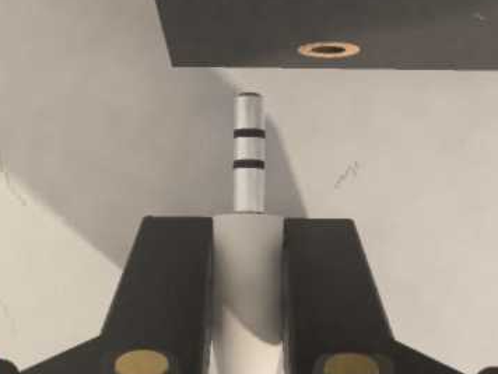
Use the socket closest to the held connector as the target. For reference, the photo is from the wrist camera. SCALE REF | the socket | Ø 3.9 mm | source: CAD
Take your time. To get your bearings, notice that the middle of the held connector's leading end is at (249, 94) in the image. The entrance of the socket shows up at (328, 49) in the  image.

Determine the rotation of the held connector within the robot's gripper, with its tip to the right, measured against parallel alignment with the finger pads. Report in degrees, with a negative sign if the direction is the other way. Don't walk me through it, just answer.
0.0
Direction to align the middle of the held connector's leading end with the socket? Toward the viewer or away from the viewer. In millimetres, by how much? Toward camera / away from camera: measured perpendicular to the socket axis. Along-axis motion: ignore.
Toward, 6.6 mm
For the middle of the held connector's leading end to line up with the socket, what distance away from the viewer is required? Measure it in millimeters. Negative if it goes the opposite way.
-6.6
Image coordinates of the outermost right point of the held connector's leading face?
(260, 94)
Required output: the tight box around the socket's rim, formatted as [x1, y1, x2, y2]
[310, 45, 346, 53]
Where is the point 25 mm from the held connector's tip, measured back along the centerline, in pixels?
(247, 317)
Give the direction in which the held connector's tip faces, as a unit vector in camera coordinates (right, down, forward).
[0.01, -0.97, 0.23]
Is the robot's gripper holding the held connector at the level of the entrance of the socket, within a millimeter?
No
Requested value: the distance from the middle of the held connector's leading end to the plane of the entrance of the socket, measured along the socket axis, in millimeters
3.7 mm
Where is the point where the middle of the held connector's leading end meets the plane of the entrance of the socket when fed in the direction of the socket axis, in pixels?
(250, 62)
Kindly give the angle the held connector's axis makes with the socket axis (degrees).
0.0°
